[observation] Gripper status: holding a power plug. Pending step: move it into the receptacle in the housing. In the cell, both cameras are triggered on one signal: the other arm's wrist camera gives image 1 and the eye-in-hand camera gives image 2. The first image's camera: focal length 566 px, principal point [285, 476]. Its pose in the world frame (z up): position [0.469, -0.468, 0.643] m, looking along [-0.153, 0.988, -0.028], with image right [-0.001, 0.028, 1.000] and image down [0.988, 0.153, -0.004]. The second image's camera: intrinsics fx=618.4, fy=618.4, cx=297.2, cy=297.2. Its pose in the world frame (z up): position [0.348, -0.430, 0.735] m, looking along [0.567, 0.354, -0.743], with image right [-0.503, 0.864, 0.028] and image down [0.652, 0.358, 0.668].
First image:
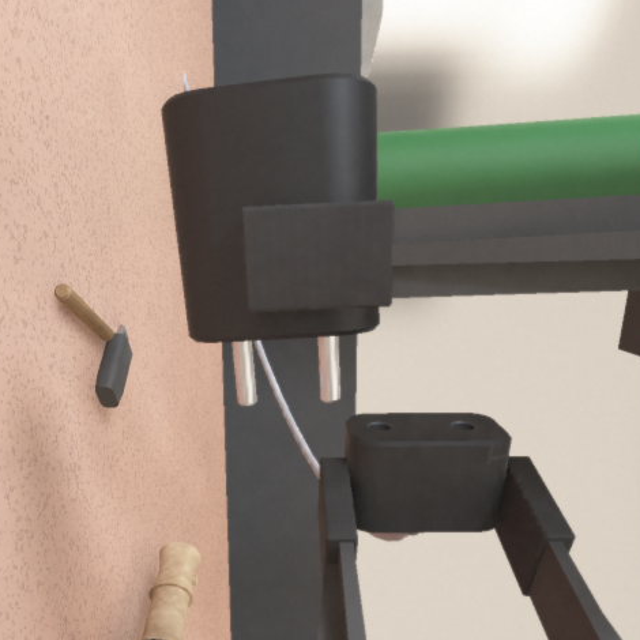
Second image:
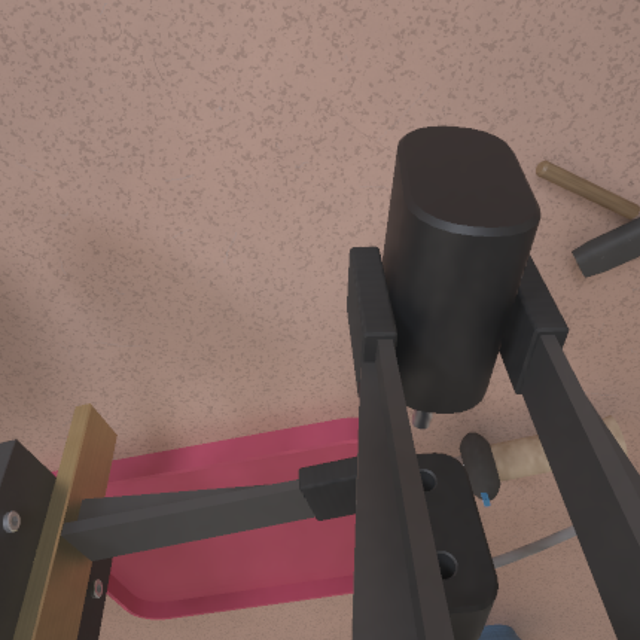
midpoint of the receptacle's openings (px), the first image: [421, 425]
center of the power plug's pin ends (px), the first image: [288, 402]
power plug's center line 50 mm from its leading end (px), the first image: [271, 152]
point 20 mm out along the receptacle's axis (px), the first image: [430, 336]
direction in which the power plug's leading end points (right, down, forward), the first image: [0.07, 0.94, 0.34]
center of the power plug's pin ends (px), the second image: [417, 392]
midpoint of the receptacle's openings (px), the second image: [432, 520]
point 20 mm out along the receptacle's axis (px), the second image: [443, 468]
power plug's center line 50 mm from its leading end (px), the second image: [455, 213]
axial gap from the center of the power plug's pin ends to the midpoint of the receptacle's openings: 5 mm
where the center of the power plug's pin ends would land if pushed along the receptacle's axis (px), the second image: [415, 405]
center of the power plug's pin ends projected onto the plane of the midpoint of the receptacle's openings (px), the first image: [288, 423]
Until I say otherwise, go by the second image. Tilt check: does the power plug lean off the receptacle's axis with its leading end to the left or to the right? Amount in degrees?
left, 3°
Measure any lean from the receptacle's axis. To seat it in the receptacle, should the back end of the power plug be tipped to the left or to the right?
left
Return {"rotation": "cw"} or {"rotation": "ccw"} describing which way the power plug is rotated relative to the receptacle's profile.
{"rotation": "cw"}
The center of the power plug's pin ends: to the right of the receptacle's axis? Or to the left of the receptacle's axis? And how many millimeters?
left, 8 mm
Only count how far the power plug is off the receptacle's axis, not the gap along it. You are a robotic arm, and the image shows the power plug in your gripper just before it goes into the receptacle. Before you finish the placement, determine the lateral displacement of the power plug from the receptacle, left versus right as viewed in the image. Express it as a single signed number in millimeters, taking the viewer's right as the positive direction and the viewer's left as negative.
-8 mm
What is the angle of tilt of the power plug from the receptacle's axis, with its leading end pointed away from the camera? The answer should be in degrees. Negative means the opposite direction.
-5
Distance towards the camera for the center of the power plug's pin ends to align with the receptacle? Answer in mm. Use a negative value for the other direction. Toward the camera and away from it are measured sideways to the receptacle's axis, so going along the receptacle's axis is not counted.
29
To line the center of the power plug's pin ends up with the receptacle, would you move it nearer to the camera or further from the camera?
nearer
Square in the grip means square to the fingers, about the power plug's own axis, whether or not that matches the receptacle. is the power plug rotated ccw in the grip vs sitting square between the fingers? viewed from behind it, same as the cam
no
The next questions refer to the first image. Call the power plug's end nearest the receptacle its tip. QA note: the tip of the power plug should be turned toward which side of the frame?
Left
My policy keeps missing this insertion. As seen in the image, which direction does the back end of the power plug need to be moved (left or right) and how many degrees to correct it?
Right, 4 degrees
